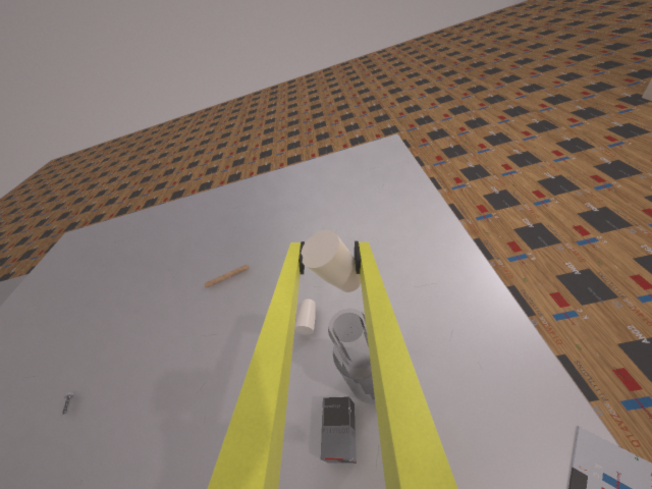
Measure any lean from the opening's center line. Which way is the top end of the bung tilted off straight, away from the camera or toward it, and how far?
Toward the camera, 2.0 degrees
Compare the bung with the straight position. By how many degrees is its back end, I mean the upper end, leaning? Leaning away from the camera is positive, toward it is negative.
-2.0°
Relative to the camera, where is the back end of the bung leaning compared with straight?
Toward the camera
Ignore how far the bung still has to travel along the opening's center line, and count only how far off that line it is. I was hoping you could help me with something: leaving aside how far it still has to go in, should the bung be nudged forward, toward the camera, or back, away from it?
forward
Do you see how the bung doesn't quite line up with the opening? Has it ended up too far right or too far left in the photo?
It's ended up too far right.
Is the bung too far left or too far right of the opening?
right
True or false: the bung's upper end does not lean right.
true
